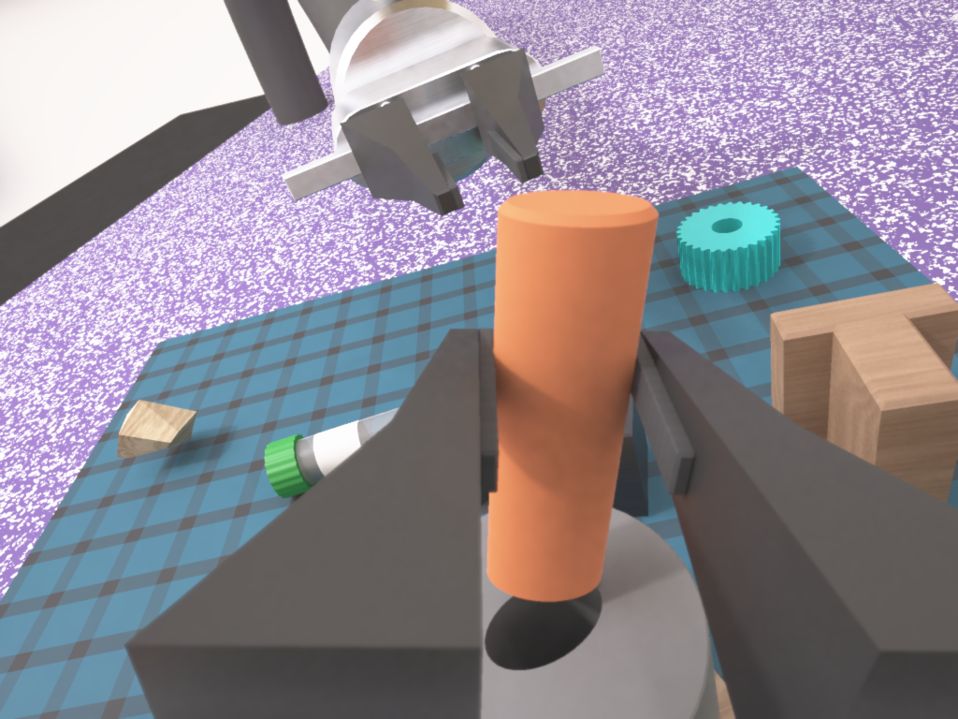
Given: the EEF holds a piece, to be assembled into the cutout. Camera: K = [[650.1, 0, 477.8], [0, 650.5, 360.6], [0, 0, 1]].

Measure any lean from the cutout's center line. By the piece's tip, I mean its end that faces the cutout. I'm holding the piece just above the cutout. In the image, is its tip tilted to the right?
No

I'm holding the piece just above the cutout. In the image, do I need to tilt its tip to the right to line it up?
Yes

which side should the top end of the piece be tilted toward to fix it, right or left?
left

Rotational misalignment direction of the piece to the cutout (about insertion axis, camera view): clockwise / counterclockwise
clockwise

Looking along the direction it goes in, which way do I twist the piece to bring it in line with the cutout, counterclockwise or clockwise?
Twist it 23.5° counterclockwise.

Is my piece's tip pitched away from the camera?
No.

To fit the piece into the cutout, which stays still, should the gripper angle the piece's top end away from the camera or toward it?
Angle the top end 3.0 degrees toward the camera.

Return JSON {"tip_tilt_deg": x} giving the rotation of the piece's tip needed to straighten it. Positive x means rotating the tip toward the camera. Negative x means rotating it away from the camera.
{"tip_tilt_deg": -3.0}

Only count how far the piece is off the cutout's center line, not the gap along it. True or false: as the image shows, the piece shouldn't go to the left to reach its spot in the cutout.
False

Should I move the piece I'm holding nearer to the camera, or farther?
I should move it nearer.
